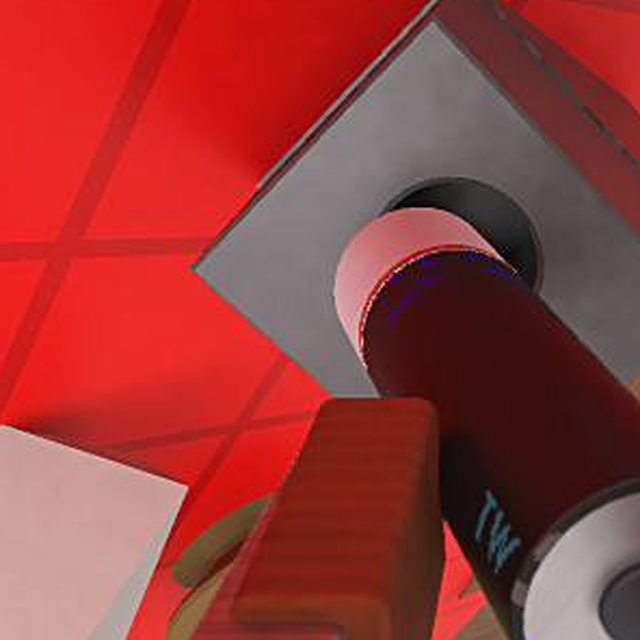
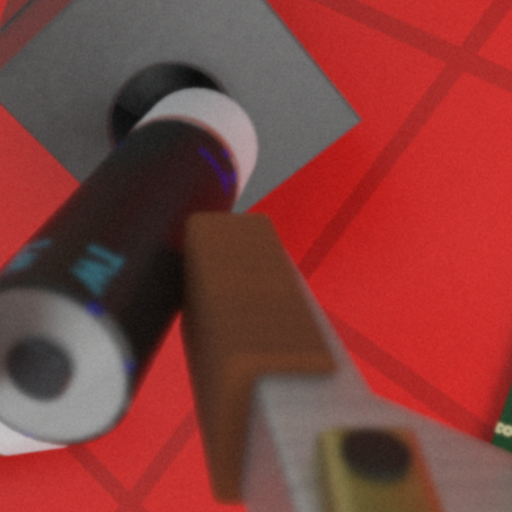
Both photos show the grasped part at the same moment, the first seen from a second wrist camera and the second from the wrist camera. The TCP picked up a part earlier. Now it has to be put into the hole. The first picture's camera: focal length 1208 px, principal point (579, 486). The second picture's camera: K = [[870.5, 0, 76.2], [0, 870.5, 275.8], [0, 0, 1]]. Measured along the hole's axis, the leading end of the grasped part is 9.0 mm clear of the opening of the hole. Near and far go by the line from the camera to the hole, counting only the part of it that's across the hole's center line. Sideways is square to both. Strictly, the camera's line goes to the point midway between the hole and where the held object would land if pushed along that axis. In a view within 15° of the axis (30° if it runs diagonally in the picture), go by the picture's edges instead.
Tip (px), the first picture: (416, 287)
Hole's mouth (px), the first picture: (455, 265)
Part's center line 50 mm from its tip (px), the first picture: (566, 495)
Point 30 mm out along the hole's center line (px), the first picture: (427, 365)
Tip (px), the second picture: (198, 145)
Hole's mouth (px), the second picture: (170, 124)
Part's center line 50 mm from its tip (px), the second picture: (93, 293)
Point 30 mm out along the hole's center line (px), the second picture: (191, 197)
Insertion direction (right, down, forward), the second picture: [0.00, -0.48, 0.88]
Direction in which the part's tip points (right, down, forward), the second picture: [0.34, -0.44, 0.83]
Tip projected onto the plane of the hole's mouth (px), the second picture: (191, 126)
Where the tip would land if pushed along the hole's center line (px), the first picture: (425, 262)

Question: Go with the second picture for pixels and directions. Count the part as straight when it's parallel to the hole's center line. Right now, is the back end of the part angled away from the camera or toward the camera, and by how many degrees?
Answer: Toward the camera, 8 degrees

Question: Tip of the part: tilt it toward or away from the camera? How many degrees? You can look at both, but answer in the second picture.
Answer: Toward, 8°

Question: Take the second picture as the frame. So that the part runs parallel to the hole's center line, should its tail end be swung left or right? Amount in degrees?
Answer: Right, 19 degrees

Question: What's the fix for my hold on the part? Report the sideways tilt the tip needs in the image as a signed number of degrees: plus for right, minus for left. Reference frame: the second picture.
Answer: -19°

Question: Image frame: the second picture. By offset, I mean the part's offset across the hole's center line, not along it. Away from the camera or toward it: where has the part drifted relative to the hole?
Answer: Away from it

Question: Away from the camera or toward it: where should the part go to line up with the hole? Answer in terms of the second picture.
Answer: Toward it

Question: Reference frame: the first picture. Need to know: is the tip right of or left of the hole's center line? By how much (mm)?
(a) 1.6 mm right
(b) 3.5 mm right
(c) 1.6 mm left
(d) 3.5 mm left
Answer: d

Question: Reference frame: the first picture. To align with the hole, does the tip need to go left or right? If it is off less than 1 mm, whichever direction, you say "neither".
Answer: Right
